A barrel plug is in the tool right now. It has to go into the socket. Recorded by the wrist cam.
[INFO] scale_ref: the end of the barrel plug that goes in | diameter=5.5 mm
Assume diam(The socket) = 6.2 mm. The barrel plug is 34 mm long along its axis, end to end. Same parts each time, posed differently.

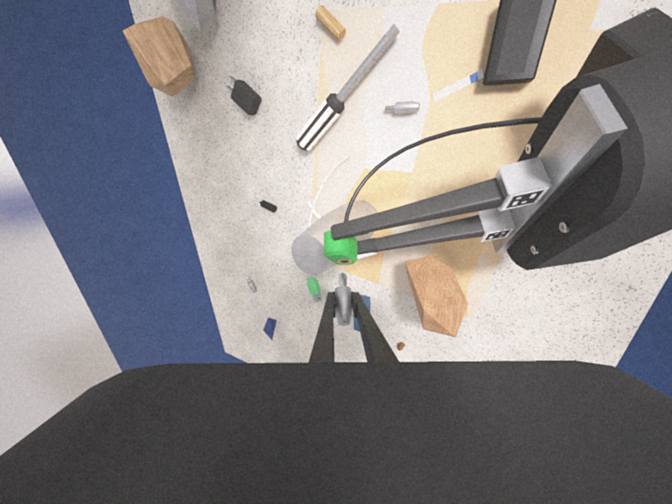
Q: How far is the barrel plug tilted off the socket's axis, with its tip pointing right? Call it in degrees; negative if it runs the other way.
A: -1.1
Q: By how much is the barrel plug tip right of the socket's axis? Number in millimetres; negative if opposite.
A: -1.5
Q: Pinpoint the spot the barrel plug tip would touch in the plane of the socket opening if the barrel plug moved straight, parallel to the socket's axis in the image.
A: [342, 264]
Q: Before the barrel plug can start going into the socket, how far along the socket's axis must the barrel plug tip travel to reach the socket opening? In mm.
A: 6.5 mm

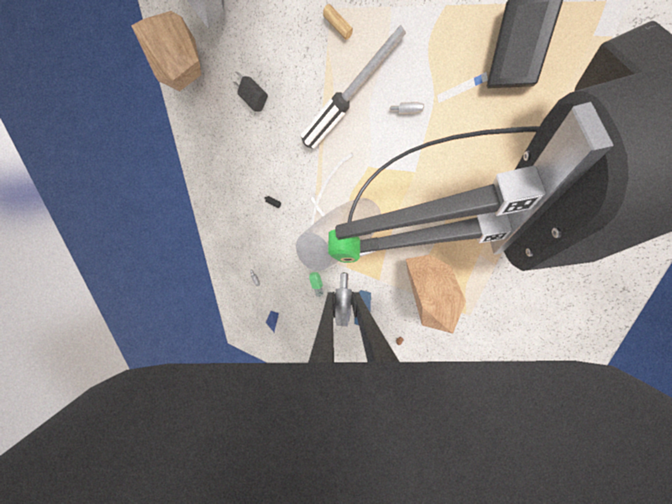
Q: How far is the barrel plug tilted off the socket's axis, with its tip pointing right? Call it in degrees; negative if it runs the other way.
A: 2.4
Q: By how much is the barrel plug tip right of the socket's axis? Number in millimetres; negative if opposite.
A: -2.1
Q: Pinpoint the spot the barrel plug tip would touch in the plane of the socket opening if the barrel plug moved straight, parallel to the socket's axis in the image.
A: [344, 258]
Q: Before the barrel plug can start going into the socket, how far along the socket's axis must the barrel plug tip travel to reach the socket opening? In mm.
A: 10.0 mm

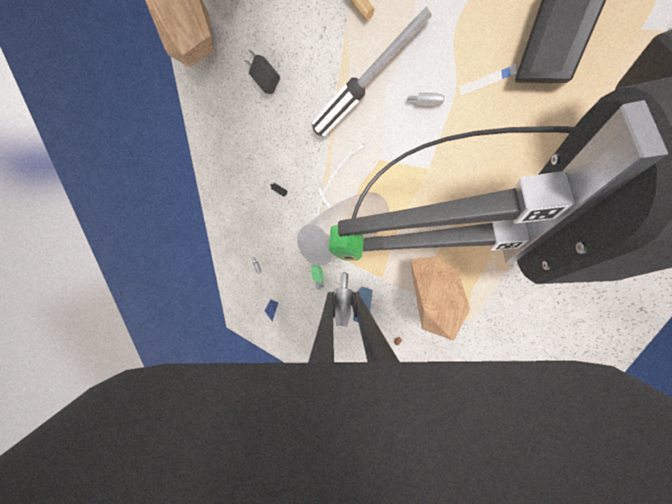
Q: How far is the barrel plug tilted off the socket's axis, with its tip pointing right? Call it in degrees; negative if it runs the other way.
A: -1.6
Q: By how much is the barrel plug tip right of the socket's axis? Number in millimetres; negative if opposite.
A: -1.9
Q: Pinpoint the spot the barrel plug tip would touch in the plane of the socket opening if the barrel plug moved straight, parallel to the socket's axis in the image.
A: [345, 259]
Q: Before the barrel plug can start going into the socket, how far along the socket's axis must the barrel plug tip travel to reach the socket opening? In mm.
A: 9.1 mm

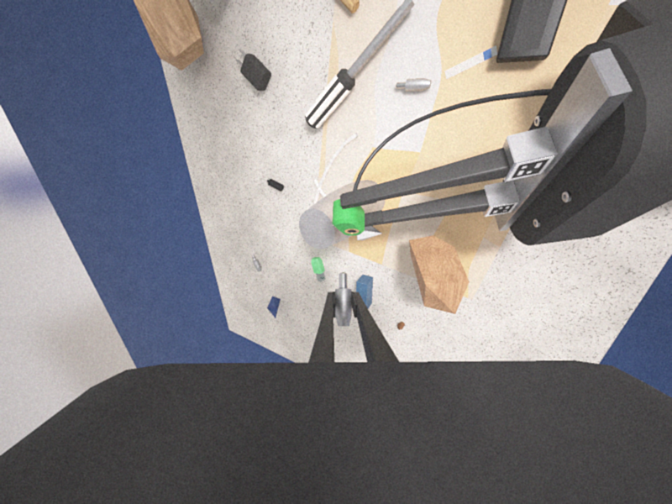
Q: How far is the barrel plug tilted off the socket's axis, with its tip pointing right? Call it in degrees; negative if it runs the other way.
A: -1.9
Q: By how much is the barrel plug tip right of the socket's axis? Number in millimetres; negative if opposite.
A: -5.5
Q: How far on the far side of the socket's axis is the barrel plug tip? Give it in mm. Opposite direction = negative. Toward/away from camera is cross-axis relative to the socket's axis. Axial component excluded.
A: 2.7
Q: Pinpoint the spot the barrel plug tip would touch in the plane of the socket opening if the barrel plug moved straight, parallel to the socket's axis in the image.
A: [343, 232]
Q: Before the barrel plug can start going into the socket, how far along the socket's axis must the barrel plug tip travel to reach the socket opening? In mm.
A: 28.3 mm

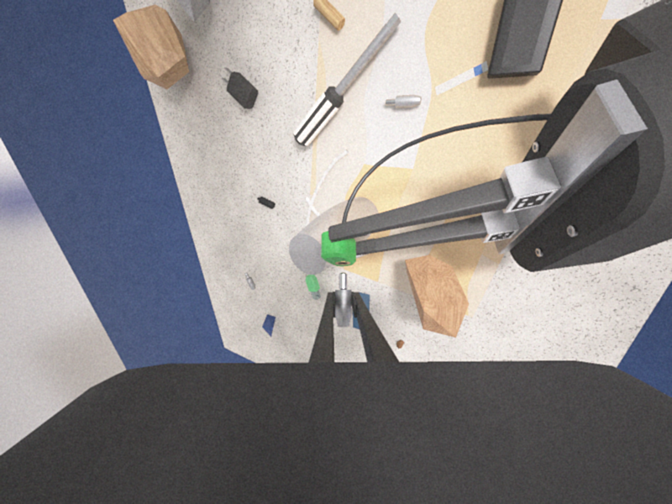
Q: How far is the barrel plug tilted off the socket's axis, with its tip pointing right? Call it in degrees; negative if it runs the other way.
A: 0.4
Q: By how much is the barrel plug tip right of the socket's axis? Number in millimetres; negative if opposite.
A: 0.2
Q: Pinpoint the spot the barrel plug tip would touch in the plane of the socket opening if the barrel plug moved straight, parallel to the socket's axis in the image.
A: [343, 265]
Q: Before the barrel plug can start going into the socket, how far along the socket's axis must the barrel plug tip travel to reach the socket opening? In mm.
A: 5.0 mm
